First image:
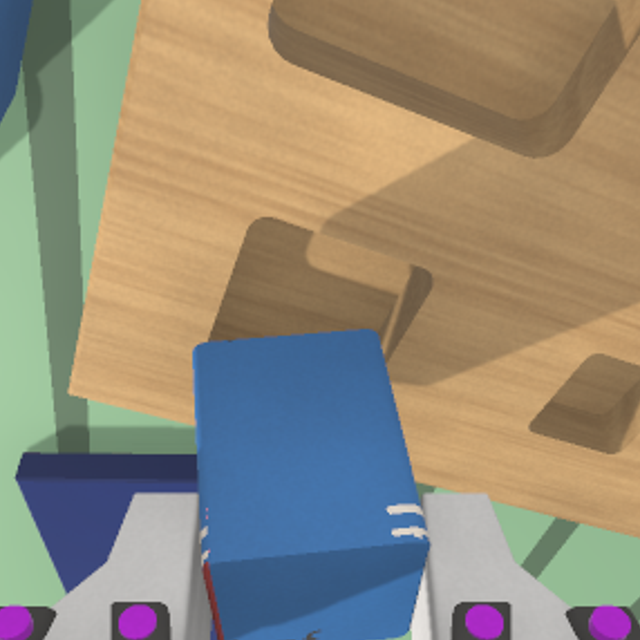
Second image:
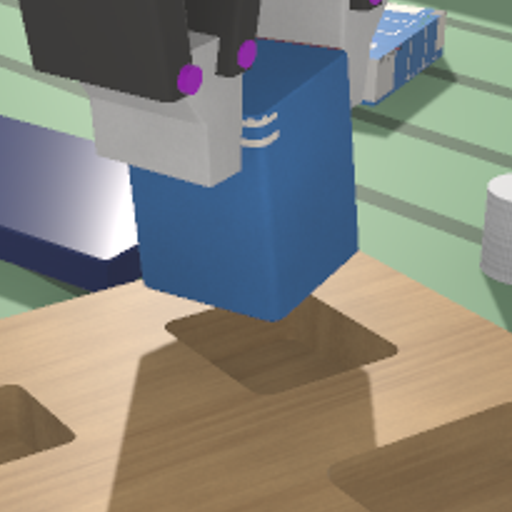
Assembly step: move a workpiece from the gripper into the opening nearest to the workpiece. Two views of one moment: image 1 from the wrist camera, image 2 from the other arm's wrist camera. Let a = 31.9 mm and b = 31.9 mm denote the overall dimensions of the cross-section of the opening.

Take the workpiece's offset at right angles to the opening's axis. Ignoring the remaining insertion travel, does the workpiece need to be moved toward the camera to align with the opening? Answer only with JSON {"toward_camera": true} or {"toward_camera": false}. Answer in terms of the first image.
{"toward_camera": true}

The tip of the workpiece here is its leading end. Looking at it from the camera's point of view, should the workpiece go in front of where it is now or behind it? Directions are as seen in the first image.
front

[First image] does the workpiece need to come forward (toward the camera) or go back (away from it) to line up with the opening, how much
forward, 9.4 mm

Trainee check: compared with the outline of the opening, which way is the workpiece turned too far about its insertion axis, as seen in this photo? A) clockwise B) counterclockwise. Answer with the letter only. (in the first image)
B

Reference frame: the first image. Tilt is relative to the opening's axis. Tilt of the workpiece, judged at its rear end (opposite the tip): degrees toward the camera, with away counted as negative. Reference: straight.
-2.9°

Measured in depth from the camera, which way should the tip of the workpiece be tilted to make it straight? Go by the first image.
Away from the camera

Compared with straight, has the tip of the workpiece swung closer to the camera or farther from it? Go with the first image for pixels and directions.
closer

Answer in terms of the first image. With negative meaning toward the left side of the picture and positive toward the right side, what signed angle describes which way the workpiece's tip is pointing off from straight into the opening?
-7.2°

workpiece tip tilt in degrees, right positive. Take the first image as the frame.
-7.2

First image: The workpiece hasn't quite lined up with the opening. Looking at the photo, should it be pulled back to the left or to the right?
It should be pulled back to the right.
